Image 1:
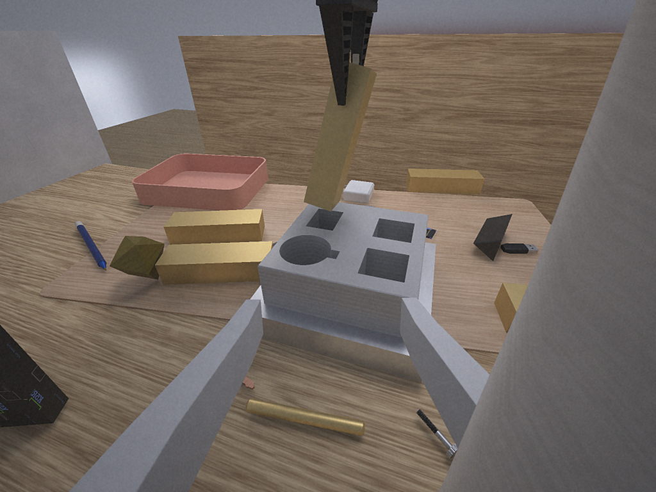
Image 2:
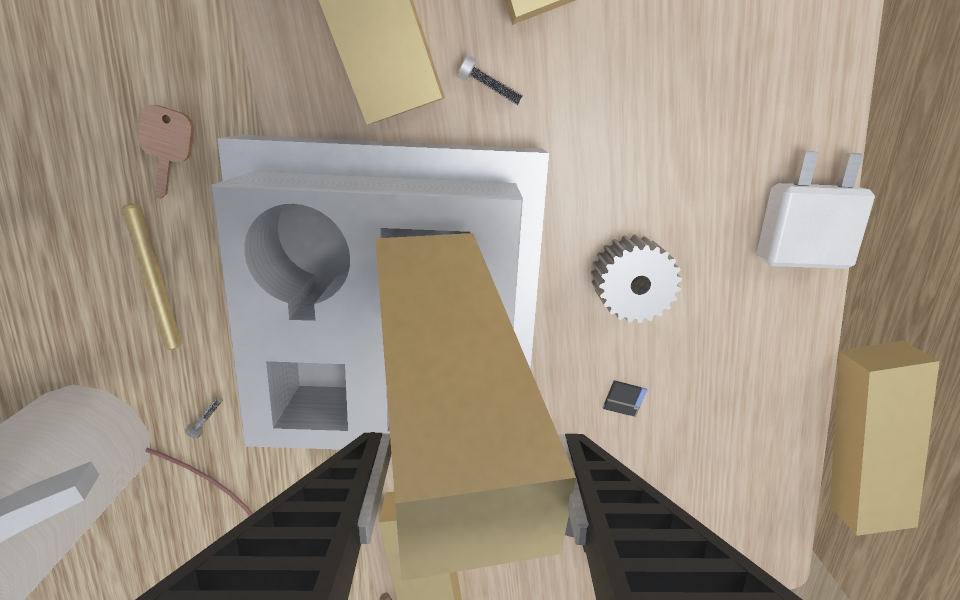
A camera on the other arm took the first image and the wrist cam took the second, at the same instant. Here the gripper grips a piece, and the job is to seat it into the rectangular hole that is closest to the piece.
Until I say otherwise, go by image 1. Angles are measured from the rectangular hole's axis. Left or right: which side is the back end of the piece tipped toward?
Right
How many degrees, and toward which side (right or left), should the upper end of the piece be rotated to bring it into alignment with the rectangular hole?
15° to the left
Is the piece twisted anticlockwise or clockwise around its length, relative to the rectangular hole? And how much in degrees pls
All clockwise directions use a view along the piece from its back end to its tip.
2 deg anticlockwise
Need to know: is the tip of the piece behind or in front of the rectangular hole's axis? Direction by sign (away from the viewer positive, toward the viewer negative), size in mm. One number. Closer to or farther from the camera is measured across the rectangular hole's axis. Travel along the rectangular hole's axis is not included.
2.7
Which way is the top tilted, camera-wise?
Away from the camera.
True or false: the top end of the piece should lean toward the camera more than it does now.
True
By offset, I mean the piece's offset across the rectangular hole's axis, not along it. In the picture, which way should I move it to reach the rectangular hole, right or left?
right
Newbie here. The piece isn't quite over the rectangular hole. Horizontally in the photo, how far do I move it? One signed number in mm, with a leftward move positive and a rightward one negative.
-2.3 mm
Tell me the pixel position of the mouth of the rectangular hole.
(325,218)
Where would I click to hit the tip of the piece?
(322,201)
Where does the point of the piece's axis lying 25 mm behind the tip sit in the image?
(329,176)
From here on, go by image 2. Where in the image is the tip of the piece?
(425,266)
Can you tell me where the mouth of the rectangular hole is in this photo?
(425,261)
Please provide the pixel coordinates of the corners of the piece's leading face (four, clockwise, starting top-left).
(375,238), (473,233), (471,292), (380,299)
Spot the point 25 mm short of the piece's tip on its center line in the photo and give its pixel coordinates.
(433,302)
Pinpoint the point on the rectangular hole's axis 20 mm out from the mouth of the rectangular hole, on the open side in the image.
(420,276)
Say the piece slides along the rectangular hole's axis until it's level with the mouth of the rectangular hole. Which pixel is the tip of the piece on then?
(429,254)
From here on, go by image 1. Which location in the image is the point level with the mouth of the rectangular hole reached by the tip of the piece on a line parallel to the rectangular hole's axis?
(322,217)
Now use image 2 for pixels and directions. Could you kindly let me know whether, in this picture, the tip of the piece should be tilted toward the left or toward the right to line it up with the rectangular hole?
The tip should be tilted toward the right.
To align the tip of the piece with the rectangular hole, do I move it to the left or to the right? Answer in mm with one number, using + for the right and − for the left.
-0.9
